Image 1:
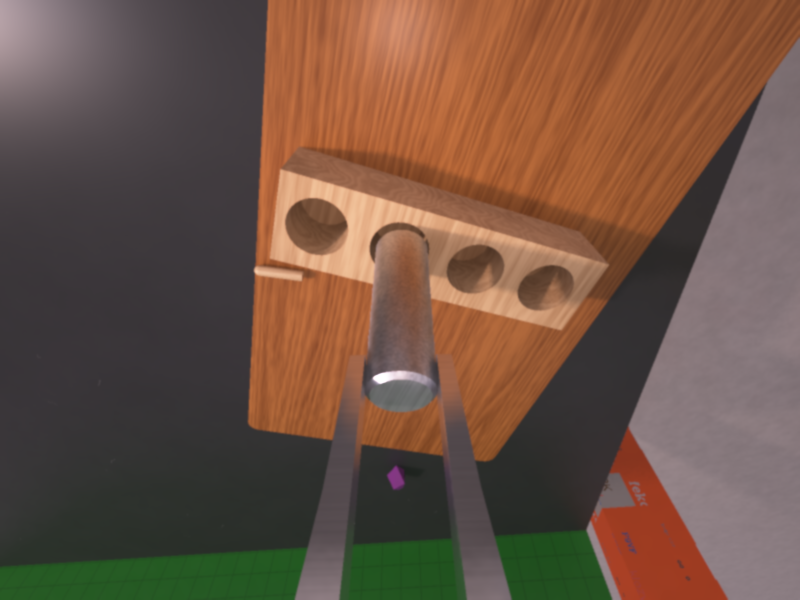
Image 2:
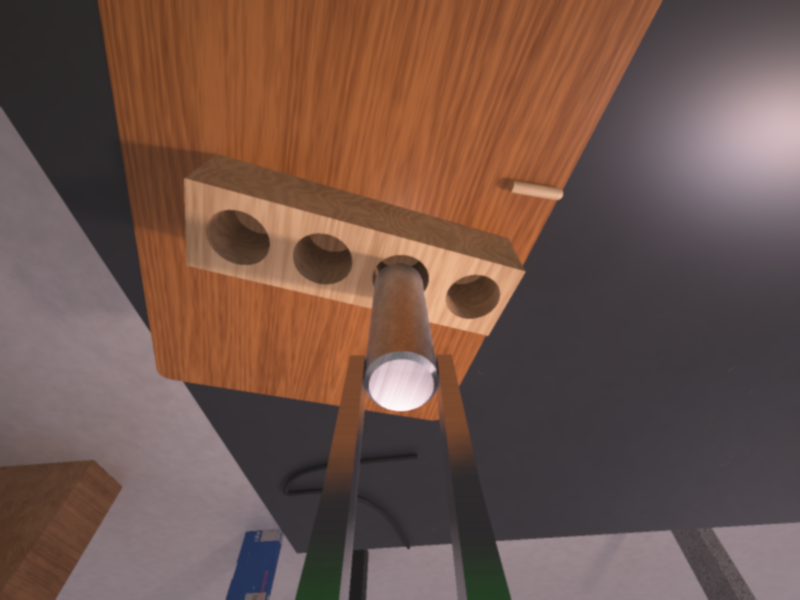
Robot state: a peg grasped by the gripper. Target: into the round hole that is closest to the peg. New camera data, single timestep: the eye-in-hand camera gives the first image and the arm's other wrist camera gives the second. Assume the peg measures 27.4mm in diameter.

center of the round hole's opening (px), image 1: (399, 249)
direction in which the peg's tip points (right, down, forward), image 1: [0.00, -0.71, 0.71]
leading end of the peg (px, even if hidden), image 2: (398, 284)
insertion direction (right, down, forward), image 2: [-0.02, -0.58, 0.81]
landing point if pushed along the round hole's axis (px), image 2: (398, 282)
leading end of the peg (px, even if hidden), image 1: (401, 248)
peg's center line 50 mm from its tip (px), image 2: (399, 330)
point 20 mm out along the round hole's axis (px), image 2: (400, 300)
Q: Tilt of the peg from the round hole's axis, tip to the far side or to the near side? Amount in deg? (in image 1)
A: near side, 9°
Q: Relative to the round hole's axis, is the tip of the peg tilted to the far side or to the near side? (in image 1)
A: near side
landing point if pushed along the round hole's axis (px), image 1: (401, 247)
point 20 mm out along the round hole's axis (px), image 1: (399, 269)
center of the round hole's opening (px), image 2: (400, 279)
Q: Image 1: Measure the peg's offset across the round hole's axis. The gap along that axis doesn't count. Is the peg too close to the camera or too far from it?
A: Too close
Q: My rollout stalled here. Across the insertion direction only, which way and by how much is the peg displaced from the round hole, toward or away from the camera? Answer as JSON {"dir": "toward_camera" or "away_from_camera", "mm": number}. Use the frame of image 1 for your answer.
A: {"dir": "toward_camera", "mm": 1.8}
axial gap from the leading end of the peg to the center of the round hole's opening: 2.1 mm
